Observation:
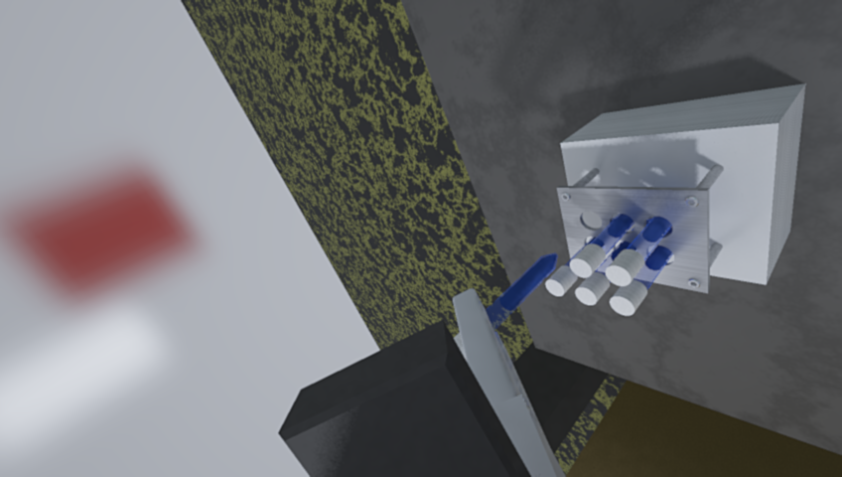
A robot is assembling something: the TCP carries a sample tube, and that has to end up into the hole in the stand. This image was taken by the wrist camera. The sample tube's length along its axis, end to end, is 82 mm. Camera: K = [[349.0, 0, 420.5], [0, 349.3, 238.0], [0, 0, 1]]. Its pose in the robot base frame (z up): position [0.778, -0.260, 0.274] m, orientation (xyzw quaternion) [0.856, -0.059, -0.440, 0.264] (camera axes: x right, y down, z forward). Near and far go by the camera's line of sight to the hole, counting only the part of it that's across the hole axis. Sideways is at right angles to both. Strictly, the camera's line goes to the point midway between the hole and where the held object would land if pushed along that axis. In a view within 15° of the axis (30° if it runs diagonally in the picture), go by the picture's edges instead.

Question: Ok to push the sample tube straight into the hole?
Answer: Yes. It's lined up and straight, so push it straight in.
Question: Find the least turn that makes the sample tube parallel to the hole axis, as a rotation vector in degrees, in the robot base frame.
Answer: [0, -1, 0]
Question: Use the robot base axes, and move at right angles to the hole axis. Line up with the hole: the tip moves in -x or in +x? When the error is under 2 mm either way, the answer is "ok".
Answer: ok
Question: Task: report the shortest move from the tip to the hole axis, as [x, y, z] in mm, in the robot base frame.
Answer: [0.0, -0.1, 0.0]
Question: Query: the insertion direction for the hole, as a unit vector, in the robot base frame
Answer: [0.00, 0.00, -1.00]
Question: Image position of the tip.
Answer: (555, 254)
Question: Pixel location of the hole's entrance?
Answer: (590, 220)
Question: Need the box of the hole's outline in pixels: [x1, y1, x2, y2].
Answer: [579, 211, 601, 230]
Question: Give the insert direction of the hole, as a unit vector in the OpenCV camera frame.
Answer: [0.72, -0.50, 0.47]
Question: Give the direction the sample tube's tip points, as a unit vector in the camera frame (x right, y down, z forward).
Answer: [0.72, -0.50, 0.49]
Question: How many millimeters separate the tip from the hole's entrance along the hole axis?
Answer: 39 mm
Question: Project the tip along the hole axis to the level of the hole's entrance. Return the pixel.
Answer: (590, 220)
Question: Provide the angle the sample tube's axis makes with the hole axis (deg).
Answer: 1
